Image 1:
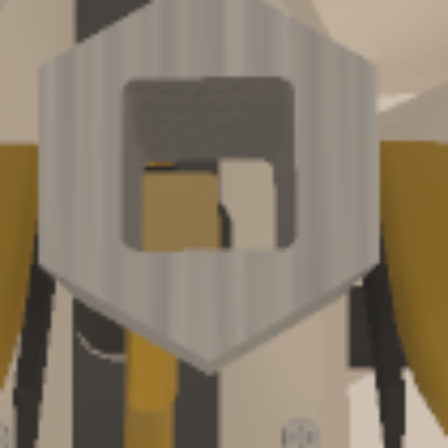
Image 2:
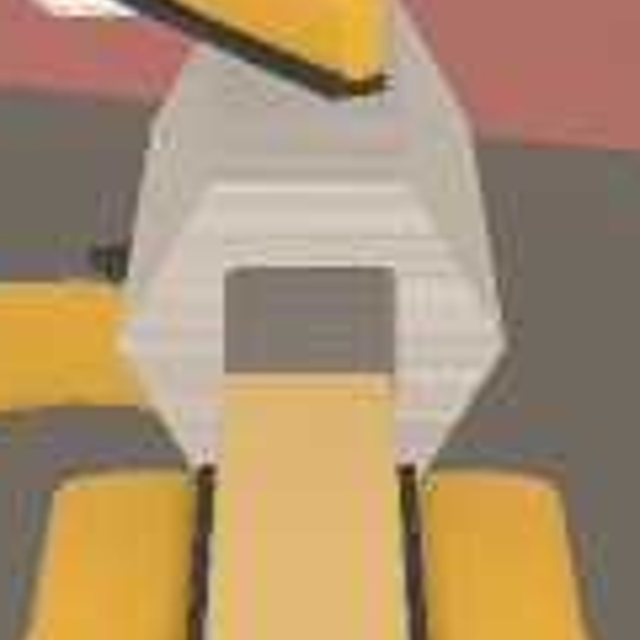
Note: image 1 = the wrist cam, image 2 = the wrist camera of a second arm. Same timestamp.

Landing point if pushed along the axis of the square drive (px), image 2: (310, 388)
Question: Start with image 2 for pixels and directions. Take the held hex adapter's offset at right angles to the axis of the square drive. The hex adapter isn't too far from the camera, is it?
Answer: No, it isn't.
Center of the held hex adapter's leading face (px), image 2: (310, 348)
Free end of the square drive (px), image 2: (306, 450)
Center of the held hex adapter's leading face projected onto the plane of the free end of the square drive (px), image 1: (206, 231)
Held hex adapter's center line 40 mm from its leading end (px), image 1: (208, 173)
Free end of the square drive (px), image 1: (157, 234)
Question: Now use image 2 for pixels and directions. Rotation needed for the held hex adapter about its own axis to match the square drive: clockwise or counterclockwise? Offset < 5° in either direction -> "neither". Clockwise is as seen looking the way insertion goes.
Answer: neither
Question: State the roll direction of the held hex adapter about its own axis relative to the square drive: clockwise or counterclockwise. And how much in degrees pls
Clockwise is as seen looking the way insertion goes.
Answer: 0.0°
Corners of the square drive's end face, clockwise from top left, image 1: (96, 173), (218, 173), (219, 295), (96, 295)
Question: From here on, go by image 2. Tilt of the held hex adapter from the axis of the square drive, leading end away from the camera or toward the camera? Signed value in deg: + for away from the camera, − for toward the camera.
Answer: -1.6
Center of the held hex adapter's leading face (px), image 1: (209, 226)
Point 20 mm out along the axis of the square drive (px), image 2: (306, 318)
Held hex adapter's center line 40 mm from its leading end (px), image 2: (310, 144)
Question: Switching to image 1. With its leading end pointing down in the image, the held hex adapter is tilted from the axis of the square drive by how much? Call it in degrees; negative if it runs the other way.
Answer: 0.1
